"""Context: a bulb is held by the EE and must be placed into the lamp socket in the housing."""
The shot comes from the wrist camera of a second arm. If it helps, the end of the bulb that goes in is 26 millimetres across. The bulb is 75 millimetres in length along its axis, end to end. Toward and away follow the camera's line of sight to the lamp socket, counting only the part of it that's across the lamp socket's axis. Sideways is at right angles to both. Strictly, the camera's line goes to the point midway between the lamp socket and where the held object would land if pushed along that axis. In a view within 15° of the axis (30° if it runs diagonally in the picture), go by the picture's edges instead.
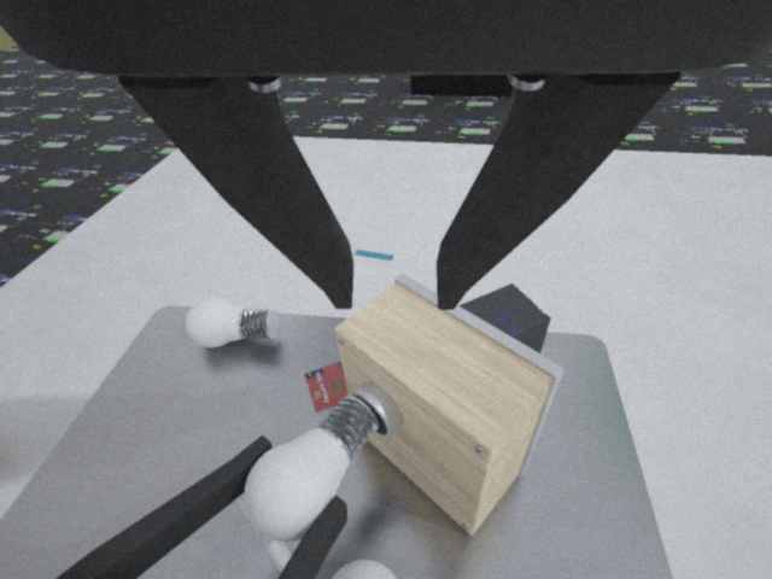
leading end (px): [361, 412]
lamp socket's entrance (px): [369, 415]
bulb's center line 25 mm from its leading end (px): [331, 445]
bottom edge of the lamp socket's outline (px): [386, 434]
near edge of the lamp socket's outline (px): [375, 410]
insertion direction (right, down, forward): [0.70, -0.52, 0.49]
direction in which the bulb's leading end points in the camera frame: [0.59, -0.51, 0.63]
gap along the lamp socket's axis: 2 mm
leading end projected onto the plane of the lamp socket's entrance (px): [364, 409]
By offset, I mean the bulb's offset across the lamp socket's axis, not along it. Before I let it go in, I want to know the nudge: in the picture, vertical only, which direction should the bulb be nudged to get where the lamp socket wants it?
Down
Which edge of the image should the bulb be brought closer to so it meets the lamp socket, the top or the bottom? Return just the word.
bottom
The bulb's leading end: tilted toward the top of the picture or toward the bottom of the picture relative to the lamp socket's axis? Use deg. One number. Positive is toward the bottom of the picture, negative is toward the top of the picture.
-5.5
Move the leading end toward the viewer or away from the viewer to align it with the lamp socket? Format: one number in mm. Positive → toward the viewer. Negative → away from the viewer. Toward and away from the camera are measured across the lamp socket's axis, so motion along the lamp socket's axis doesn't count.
2
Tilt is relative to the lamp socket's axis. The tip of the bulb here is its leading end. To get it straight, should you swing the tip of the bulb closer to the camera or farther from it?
closer
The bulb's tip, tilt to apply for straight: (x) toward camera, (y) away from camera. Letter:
x
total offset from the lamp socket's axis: 5 mm
